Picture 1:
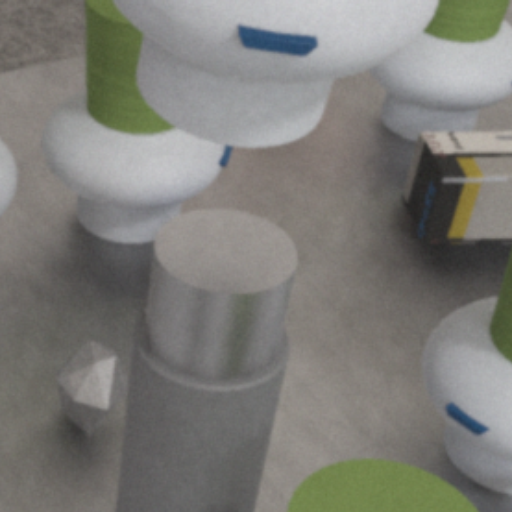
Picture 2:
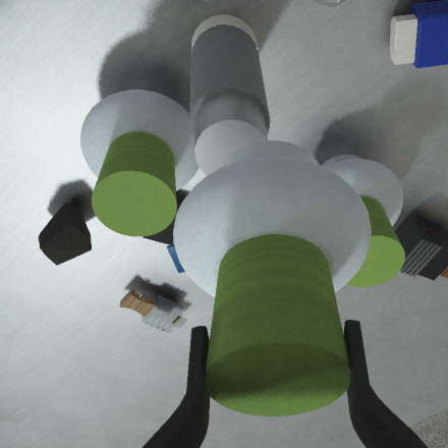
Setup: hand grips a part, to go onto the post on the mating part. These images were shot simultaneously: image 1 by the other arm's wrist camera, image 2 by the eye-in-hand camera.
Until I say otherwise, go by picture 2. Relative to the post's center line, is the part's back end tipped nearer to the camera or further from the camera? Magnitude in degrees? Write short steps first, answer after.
Leading end at (271, 182)
50 mm back along its center line: (275, 315)
If it were straight, that would be at (289, 302)
The difference has a component of 13.2 px further from the camera
At about 2.75 px/mm, that's 13.2 / 2.75 = 4.8 mm
Its back end leans asin(4.8 / 50) = 6° that way, so its leading end points nearer to the camera
=> 6° further
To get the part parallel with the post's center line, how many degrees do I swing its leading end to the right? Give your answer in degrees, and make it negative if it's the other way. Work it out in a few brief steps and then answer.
Leading end at (271, 182)
50 mm back along its center line: (275, 315)
If it were straight, that would be at (289, 302)
The difference has a component of 14.8 px to the left
At about 4.1 px/mm, that's 14.8 / 4.1 = 3.6 mm
Its back end leans asin(3.6 / 50) = 4° that way, so its leading end points to the right
=> -4
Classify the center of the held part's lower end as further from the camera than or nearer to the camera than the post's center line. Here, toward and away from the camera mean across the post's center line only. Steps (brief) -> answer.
Picture 2: leading end at (271, 182), post at (232, 153)
Picture 1: leading end at (229, 89), post at (225, 249)
Let g be the gap along the axis, d the offset away from picture 2's camera, and s the offset to the right in picture 2
s ≈ 11.3 mm
In picture 2 it looks 9.4 mm out along the axis: 0.53 g + 0.85 d - 0.05 s = 9.4
In picture 1 it looks 26.1 mm out along the axis: 0.82 g + 0.01 d + 0.57 s = 26.1
Solving: g = 24.0 mm, d = -3.2 mm
=> Nearer
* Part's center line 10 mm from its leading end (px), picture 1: (243, 36)
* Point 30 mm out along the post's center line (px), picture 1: (251, 92)
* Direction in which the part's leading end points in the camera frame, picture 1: [-0.12, 0.63, 0.77]
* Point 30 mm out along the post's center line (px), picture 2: (236, 207)
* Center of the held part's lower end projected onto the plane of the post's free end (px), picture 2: (264, 141)
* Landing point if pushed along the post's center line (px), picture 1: (212, 211)
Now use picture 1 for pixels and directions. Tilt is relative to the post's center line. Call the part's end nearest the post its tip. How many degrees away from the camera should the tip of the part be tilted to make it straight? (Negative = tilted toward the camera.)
-4°
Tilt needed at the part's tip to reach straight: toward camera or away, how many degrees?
Toward, 4°
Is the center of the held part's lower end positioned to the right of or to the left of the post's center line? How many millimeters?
3.5 mm left
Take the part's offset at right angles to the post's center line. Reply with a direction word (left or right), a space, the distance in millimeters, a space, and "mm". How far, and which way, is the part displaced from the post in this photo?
left 3.5 mm
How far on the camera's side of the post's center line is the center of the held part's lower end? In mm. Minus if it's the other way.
-11.2
